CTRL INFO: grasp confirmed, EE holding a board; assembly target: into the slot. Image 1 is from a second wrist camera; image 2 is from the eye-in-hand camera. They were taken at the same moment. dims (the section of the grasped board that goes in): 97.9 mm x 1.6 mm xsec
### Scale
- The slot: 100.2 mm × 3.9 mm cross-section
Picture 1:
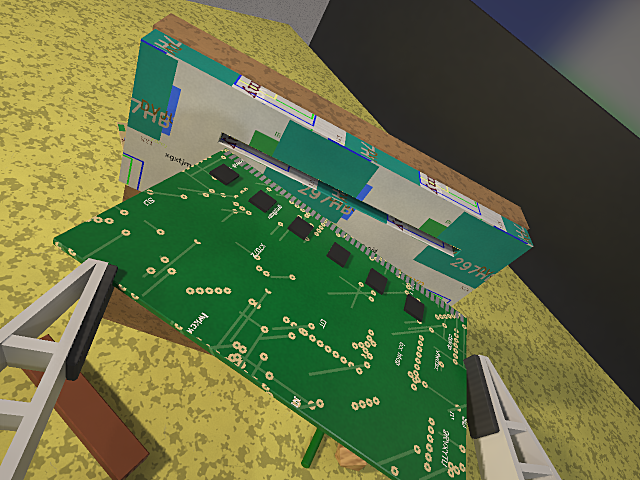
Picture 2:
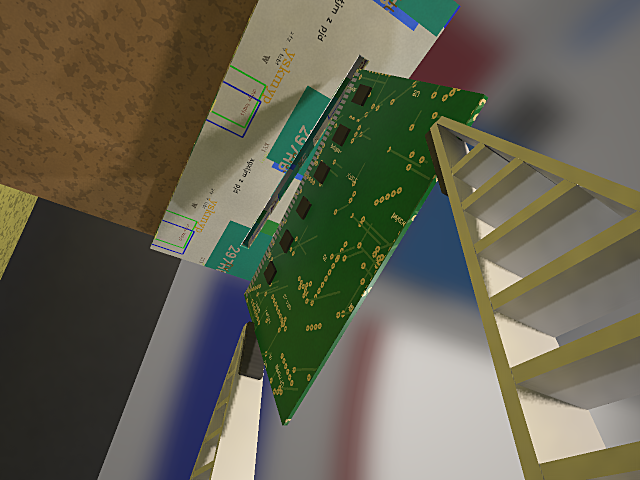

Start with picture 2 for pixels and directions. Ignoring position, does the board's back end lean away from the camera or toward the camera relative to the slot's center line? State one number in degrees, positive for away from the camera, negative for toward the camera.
-11
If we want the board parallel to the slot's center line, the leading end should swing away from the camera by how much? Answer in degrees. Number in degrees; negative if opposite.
-11
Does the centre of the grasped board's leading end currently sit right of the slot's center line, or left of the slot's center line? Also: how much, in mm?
0 mm
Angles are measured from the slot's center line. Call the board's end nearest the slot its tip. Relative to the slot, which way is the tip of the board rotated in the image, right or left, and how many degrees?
Left, 15 degrees
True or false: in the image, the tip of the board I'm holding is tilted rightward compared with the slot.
False
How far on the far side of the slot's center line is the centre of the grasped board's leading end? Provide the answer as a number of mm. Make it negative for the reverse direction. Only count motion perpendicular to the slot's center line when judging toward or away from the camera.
0
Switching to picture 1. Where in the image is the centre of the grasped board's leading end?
x=345, y=234
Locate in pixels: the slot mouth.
x=349, y=200
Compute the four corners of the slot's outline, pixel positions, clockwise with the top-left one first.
x=223, y=133, x=459, y=250, x=452, y=255, x=220, y=142
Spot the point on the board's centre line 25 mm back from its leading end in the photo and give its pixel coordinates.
x=322, y=275
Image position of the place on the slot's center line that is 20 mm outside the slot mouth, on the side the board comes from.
x=345, y=237
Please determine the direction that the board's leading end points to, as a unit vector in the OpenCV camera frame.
[0.32, -0.47, 0.82]
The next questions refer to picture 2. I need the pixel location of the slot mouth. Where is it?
x=294, y=168
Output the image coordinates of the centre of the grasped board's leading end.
x=296, y=192
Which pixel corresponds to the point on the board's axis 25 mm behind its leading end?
x=318, y=219
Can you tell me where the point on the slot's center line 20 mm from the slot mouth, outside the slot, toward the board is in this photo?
x=296, y=195
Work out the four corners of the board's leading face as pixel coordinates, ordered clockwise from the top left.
x=353, y=75, x=357, y=77, x=249, y=290, x=246, y=289
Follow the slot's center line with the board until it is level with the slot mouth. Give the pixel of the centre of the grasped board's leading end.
x=294, y=167
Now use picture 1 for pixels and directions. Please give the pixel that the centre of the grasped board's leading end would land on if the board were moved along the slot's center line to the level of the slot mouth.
x=348, y=200
